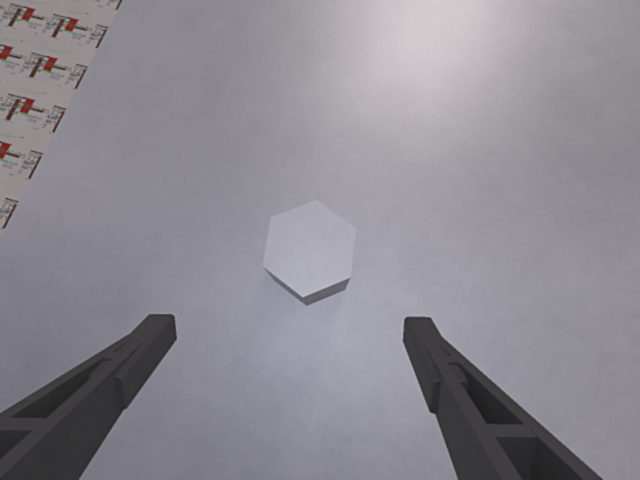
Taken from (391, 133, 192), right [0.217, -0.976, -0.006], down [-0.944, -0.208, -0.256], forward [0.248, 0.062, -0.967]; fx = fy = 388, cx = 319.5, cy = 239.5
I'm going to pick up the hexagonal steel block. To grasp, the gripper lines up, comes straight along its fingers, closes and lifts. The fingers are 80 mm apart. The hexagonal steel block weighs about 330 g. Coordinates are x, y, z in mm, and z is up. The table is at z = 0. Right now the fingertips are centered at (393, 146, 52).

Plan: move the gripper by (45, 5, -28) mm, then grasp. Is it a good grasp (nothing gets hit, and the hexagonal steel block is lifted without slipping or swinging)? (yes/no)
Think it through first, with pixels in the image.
Open fingertips: (220, 228) and (397, 229)
Their height above the table: 24 mm
Way in: clear.
The fingers overlap it by 19 mm from their tips.
Width at the pads: 36 mm
Once gripped, the pads press on it head-on.
Weight: about 330 g
Center of mass: (311, 256)
The pads can hold that.
Answer: yes

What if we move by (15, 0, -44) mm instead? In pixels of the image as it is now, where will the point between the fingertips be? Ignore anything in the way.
(304, 299)

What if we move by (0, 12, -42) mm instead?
(270, 325)
